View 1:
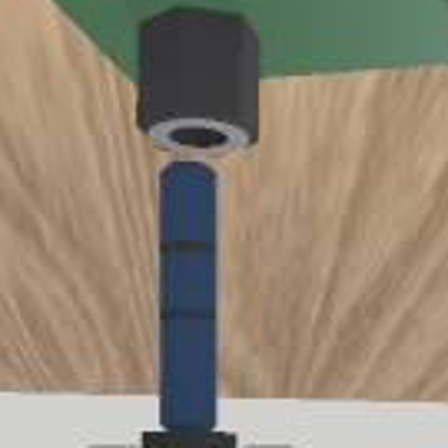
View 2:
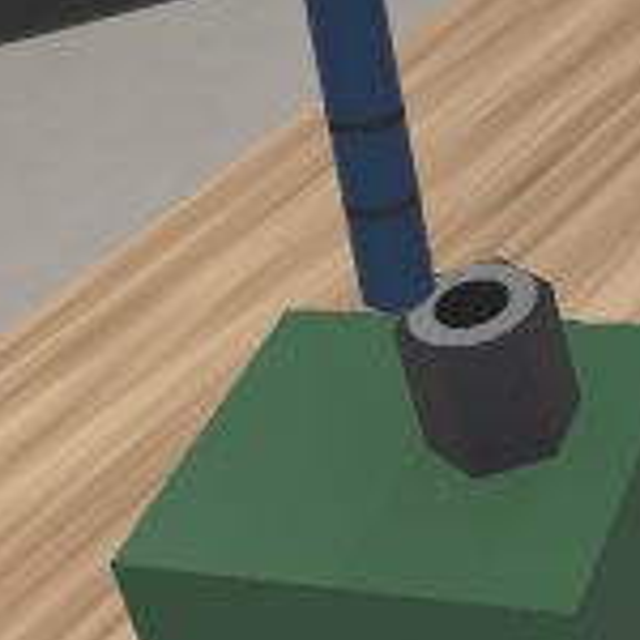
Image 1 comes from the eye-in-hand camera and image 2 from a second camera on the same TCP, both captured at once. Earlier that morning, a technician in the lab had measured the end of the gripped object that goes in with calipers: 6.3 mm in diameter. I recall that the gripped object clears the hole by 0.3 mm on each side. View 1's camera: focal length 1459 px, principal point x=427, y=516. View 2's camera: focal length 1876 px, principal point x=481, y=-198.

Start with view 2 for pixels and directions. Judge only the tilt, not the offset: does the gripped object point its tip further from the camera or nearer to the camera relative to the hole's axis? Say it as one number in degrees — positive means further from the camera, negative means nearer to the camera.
-5.2

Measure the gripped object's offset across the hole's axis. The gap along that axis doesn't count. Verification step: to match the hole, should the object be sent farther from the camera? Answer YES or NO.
YES

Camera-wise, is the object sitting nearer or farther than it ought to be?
nearer

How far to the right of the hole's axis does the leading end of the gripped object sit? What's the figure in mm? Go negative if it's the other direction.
-6

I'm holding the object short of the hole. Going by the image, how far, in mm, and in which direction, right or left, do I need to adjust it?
6 mm, right

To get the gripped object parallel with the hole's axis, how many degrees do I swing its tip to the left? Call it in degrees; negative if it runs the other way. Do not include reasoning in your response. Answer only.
-4.9

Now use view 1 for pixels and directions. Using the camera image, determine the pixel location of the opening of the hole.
x=198, y=137

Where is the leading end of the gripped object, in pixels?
x=188, y=165

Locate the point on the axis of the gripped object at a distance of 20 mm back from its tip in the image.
x=188, y=344

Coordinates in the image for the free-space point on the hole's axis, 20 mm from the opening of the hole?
x=196, y=302

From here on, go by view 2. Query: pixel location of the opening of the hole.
x=471, y=303

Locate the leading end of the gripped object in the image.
x=400, y=301

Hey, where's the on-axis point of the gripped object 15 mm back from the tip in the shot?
x=369, y=134

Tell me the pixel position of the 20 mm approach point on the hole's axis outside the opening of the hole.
x=417, y=105

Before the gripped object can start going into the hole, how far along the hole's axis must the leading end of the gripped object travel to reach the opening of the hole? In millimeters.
6 mm

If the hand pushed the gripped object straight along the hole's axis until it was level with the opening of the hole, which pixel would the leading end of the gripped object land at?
x=418, y=363

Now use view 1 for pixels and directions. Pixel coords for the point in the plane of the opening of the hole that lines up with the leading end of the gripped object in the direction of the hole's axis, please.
x=188, y=110

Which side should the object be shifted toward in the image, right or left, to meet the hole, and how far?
Right, 1 mm

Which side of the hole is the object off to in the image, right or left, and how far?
Left, 1 mm
